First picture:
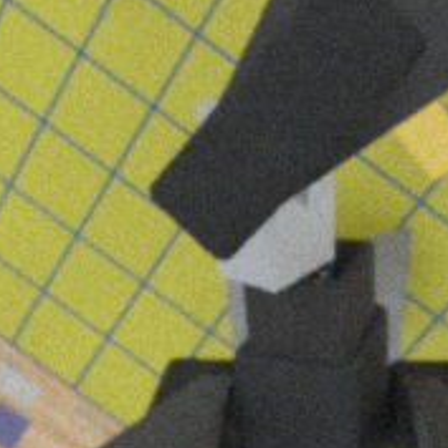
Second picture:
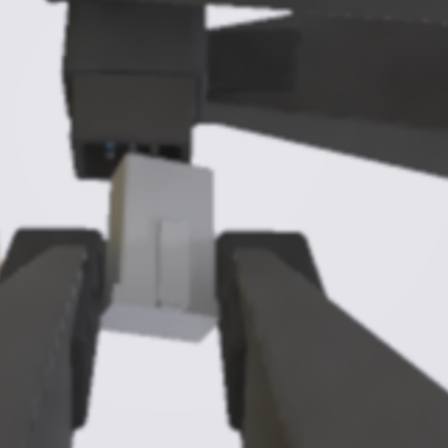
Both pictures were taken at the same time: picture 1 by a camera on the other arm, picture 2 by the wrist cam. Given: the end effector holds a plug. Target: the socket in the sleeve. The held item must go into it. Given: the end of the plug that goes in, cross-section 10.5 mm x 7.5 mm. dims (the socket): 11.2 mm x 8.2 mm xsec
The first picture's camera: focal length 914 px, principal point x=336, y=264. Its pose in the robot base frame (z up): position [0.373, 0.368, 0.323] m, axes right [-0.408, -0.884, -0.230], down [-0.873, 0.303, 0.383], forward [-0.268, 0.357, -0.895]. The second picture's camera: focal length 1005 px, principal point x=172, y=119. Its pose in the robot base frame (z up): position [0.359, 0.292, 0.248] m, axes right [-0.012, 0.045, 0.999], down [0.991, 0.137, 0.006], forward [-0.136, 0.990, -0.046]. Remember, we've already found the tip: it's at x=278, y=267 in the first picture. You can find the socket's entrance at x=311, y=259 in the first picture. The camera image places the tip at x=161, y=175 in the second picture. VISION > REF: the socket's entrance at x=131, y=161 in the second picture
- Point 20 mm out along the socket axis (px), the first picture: x=304, y=68
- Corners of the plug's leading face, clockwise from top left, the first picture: x=216, y=276, x=280, y=243, x=337, y=258, x=276, y=294
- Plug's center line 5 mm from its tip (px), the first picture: x=276, y=221
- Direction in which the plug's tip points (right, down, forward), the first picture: [0.01, 0.91, 0.40]
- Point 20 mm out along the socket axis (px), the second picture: x=124, y=334
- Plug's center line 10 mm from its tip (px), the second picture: x=159, y=255
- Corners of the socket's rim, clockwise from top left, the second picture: x=79, y=142, x=182, y=145, x=180, y=180, x=83, y=177
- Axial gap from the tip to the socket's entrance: 0.2 mm
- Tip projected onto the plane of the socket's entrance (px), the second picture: x=161, y=173
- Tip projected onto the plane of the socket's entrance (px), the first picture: x=278, y=269
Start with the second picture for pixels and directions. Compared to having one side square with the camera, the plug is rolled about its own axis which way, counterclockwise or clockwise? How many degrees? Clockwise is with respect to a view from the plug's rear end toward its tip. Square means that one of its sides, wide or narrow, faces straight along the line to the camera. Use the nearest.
17 degrees clockwise
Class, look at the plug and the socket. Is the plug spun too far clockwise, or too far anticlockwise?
clockwise
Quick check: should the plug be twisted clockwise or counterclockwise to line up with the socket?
counterclockwise
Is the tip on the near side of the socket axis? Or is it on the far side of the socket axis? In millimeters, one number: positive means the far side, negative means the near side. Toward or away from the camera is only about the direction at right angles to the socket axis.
2.4
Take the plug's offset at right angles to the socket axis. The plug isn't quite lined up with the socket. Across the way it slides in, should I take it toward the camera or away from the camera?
toward
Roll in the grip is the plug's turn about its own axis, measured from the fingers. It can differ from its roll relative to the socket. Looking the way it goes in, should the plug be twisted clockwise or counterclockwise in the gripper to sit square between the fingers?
It should be twisted counterclockwise in the gripper.
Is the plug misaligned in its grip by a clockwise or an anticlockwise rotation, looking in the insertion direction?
Clockwise
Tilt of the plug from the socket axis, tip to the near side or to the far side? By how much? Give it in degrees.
1 degree to the far side
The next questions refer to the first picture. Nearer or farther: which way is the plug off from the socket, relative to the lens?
Nearer
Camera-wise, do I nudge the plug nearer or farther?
farther
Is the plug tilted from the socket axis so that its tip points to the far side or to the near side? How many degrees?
0 degrees
